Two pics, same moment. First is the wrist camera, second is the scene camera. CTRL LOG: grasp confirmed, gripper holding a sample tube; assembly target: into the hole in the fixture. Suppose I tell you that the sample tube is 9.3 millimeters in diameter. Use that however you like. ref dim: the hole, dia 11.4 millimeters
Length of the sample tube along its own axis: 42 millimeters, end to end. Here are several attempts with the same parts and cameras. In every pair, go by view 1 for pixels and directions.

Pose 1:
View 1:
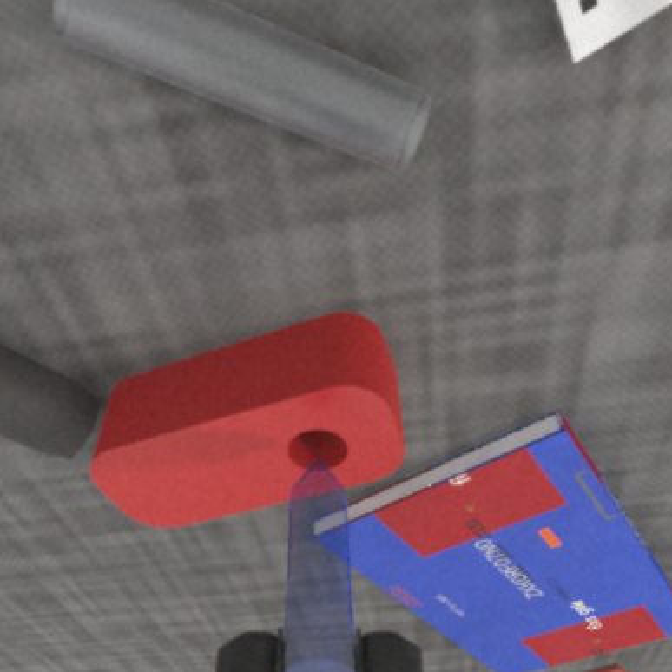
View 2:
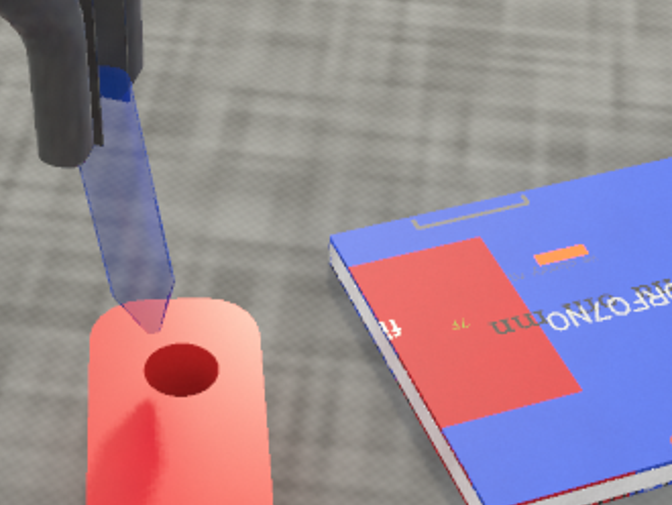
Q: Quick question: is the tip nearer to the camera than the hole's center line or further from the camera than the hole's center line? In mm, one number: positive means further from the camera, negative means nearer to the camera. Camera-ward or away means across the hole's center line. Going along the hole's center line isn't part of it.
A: -4

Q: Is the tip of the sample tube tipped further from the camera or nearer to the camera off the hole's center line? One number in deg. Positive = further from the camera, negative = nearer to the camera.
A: 9

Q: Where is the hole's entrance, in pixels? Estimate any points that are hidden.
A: [317, 450]

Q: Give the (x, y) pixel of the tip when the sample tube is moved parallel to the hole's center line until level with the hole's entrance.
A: [318, 434]

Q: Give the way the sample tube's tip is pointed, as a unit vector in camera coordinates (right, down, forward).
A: [-0.01, -0.69, 0.72]

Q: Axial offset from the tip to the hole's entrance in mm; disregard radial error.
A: 7 mm

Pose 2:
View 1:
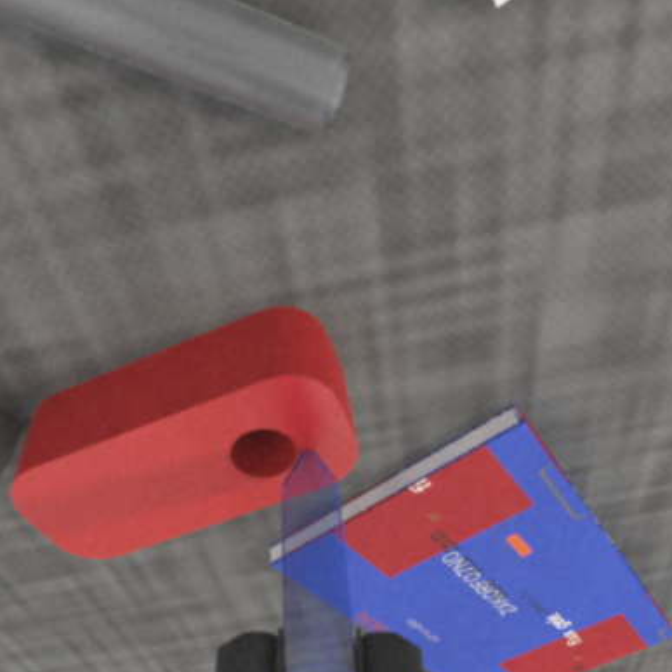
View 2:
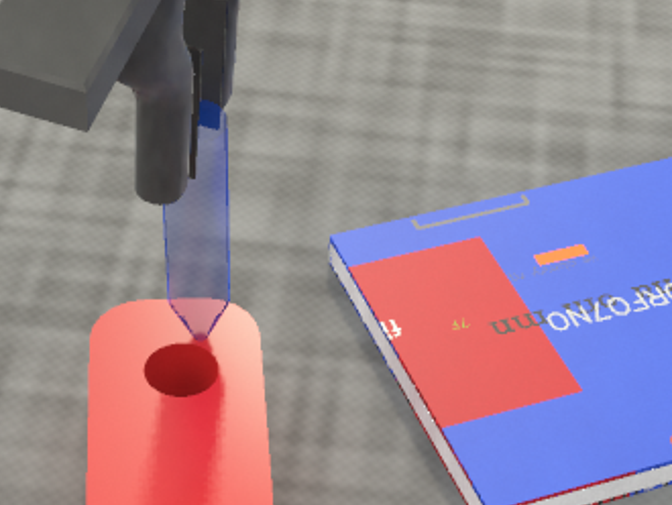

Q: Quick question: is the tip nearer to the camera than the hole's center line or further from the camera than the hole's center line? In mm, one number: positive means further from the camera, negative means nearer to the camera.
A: 1

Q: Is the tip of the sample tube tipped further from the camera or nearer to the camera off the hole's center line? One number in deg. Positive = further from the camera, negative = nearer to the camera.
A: 0

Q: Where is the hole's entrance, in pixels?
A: [263, 454]

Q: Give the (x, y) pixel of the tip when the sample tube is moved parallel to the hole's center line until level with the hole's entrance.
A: [308, 452]

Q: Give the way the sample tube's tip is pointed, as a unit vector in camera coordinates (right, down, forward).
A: [-0.05, -0.74, 0.67]

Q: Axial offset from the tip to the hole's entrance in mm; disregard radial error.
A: 0 mm

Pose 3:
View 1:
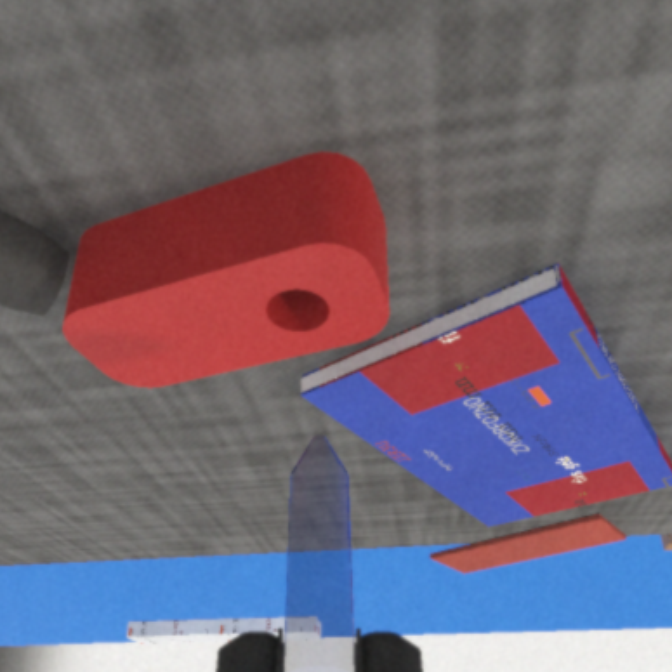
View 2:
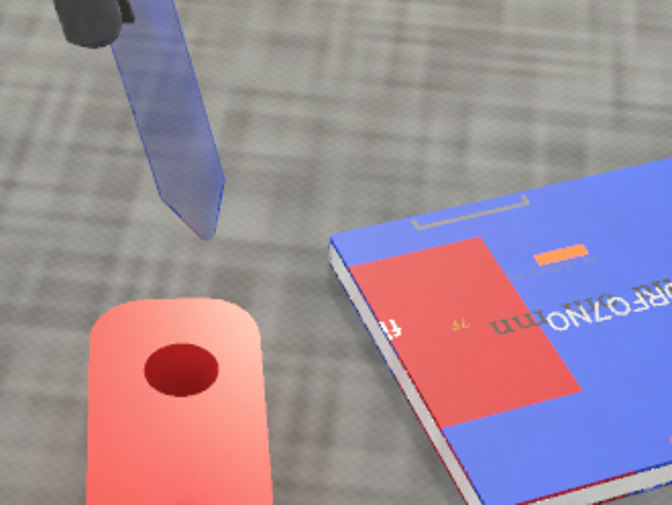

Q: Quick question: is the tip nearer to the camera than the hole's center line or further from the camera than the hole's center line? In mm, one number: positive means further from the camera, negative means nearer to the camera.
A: 3

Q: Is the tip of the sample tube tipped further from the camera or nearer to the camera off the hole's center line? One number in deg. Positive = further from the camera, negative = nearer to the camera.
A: 14

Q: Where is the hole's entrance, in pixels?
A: [297, 311]

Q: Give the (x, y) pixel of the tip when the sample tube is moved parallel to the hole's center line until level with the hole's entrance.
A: [320, 322]

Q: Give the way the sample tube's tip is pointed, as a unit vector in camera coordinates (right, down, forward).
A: [0.00, -0.79, 0.61]

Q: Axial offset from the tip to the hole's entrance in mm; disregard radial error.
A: 24 mm

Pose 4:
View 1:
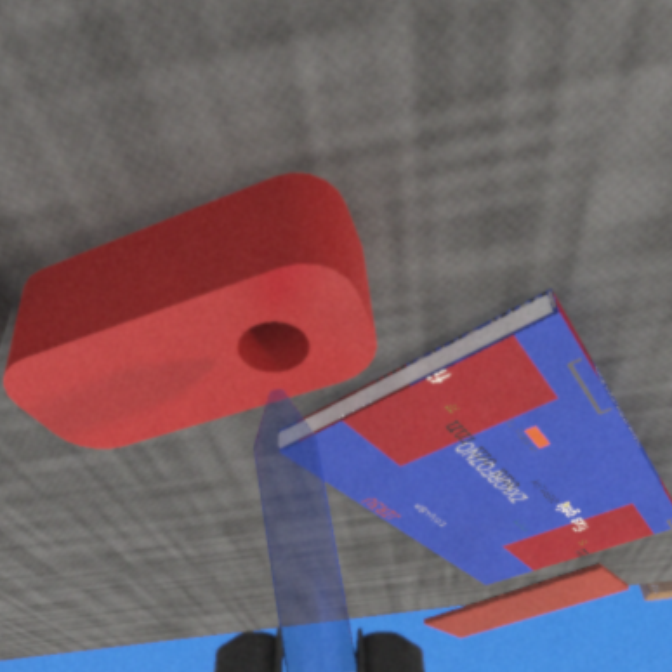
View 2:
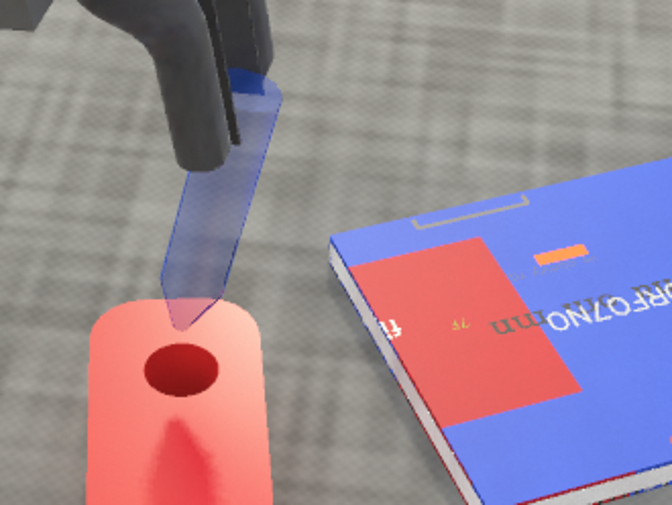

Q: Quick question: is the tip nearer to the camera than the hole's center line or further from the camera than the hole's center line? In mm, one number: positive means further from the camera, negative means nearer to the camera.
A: 0

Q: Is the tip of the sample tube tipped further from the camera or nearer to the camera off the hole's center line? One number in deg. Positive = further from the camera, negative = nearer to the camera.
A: -12

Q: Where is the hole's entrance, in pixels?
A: [273, 348]

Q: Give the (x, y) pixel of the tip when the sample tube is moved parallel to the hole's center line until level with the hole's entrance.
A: [274, 348]

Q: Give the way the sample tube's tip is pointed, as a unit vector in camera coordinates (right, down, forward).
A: [-0.16, -0.94, 0.29]

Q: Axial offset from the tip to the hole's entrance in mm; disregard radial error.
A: 9 mm

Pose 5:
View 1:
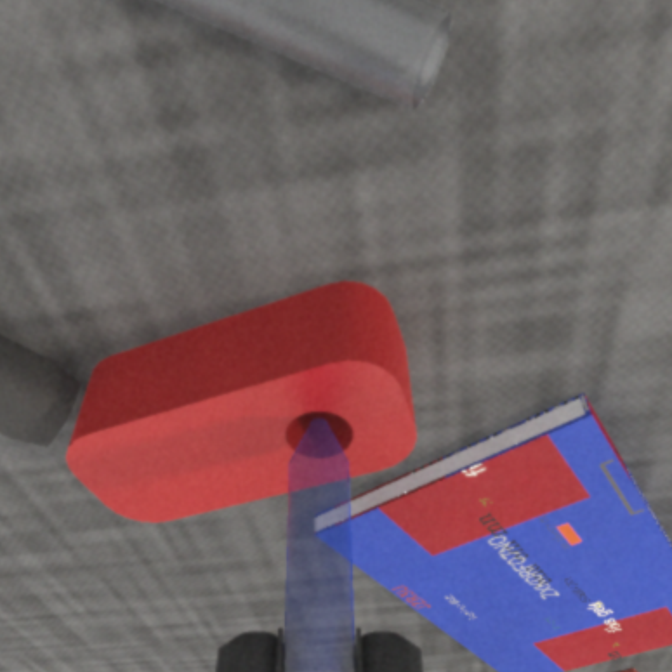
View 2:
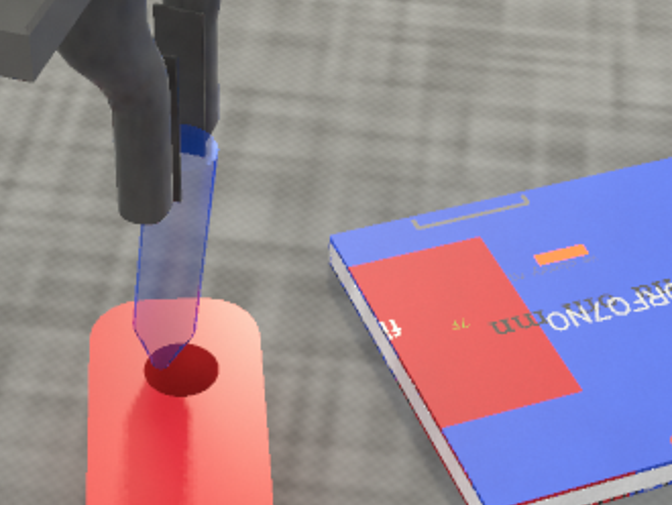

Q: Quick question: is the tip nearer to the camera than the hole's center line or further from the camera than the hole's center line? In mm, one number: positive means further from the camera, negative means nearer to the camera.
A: -3

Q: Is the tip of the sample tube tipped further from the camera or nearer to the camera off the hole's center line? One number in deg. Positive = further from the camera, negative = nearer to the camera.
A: -6

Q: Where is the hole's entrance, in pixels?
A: [319, 435]

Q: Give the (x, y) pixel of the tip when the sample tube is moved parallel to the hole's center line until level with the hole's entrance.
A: [319, 421]

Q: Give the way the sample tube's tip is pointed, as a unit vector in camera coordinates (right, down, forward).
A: [0.00, -0.86, 0.52]

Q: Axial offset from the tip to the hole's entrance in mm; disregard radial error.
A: 0 mm

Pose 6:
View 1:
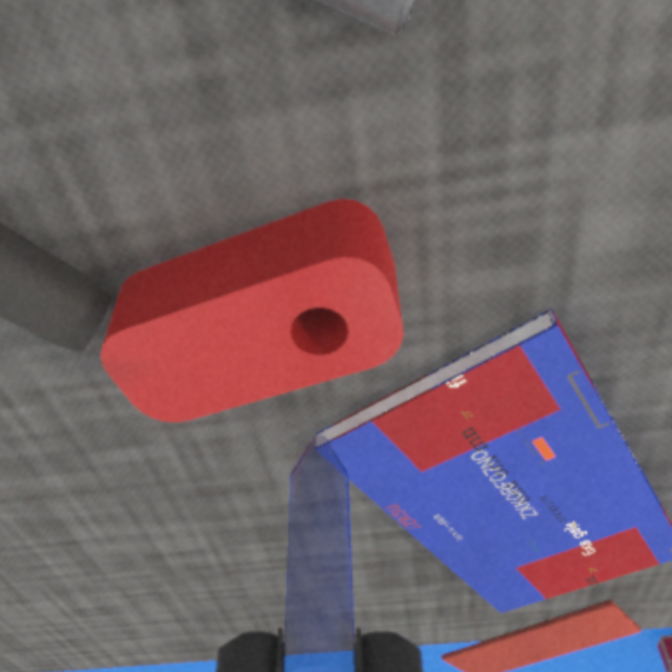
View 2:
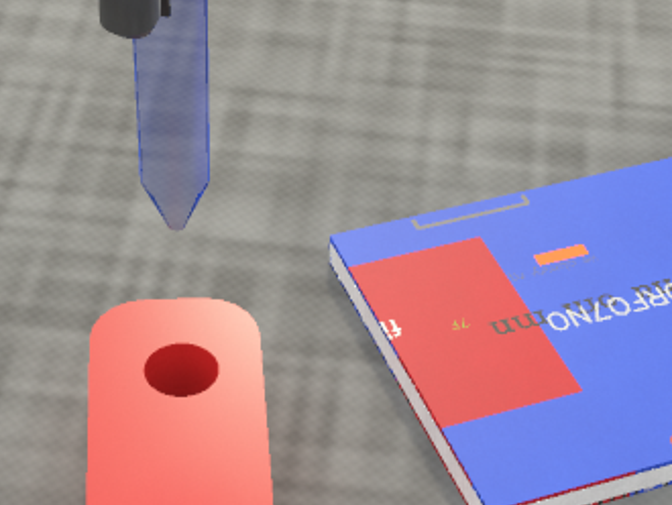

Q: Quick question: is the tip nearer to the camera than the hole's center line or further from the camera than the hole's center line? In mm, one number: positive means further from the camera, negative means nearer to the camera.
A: 0

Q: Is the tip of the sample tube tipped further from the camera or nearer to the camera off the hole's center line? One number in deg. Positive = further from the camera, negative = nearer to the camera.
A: 0

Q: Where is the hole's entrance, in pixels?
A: [319, 332]

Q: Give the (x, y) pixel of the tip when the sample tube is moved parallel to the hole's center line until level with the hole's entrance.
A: [319, 332]

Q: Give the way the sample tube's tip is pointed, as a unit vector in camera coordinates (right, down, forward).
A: [0.00, -0.79, 0.61]

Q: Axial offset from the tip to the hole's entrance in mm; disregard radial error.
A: 28 mm
